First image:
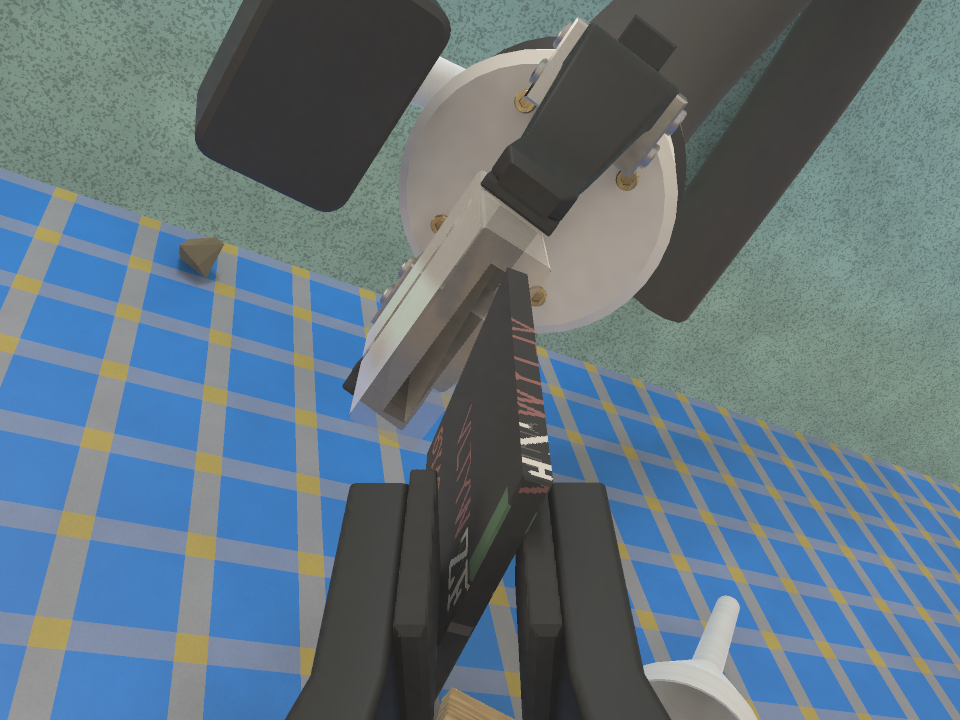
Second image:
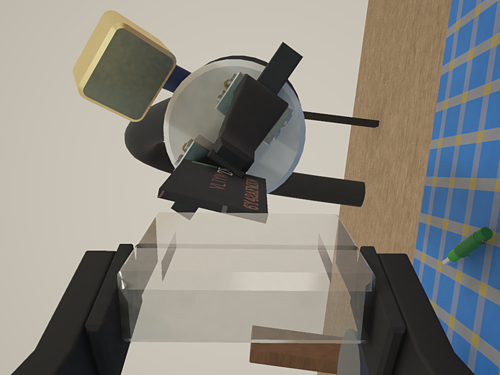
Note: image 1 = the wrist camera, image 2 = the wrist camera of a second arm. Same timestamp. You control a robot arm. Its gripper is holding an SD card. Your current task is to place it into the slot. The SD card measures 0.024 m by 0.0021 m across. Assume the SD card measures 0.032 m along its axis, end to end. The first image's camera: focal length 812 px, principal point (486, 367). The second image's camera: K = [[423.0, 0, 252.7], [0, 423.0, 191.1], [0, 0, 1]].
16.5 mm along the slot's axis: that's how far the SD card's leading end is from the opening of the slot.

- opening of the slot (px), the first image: (445, 347)
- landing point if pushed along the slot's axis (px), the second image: (205, 235)

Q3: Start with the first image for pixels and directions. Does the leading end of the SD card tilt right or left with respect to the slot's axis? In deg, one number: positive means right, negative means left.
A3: 1
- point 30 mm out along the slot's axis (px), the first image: (437, 502)

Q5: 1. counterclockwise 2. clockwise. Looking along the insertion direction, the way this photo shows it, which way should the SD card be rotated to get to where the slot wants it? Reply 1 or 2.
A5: 2

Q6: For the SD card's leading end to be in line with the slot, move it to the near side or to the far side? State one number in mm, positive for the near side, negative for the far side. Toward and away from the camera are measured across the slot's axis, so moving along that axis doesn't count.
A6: -6.7

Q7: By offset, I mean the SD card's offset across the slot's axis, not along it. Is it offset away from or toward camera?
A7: Toward
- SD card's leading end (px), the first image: (474, 368)
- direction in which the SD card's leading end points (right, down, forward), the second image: [-0.01, 0.28, -0.96]

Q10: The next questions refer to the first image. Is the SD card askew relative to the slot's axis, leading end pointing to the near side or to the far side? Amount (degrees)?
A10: near side, 1°
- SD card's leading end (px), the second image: (212, 206)

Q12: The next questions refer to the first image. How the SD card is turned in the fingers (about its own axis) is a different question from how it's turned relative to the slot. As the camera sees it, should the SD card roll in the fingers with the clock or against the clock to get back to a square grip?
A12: against the clock

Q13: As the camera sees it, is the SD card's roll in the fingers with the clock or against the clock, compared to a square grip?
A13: with the clock
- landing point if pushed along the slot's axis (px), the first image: (472, 299)
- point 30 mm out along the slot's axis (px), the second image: (247, 193)
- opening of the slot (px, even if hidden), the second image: (247, 240)
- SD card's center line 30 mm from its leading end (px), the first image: (472, 584)
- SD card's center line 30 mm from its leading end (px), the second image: (223, 173)
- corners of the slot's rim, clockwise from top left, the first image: (490, 263), (513, 277), (404, 422), (382, 411)

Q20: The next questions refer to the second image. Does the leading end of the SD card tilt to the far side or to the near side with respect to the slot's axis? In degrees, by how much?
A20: 0°
